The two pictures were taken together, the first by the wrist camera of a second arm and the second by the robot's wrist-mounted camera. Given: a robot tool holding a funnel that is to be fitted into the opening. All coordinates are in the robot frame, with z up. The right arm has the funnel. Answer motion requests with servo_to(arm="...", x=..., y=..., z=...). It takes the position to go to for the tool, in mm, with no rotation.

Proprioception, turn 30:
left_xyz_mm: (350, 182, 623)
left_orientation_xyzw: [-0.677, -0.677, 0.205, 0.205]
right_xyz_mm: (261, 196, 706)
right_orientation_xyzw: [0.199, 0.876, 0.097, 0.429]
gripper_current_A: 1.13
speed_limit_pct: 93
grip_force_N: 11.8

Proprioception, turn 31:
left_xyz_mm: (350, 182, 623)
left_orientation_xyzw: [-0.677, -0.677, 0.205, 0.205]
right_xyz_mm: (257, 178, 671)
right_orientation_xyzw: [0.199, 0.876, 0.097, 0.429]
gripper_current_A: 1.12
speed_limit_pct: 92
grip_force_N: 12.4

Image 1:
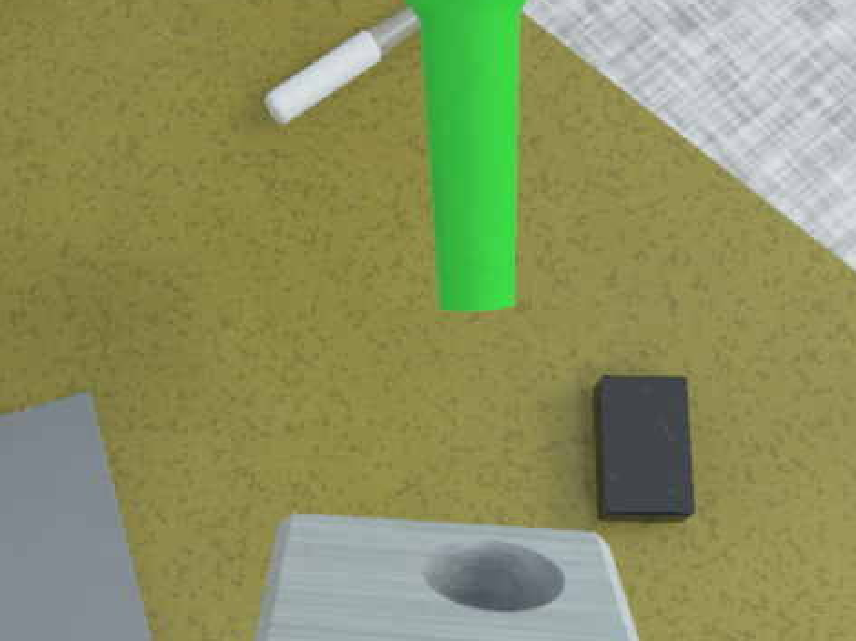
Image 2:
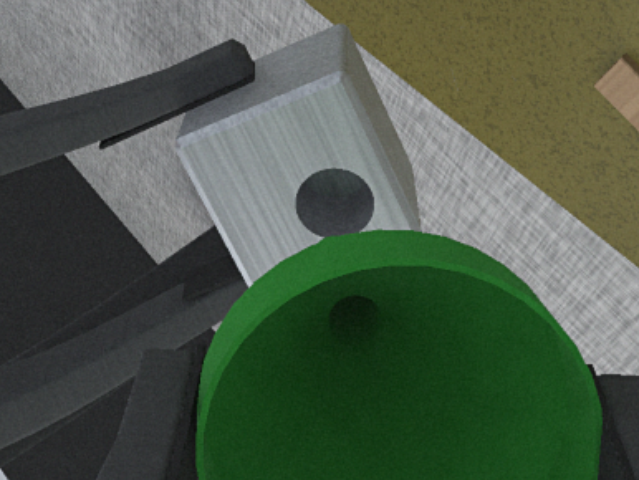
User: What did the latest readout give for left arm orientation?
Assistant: [-0.677, -0.677, 0.205, 0.205]
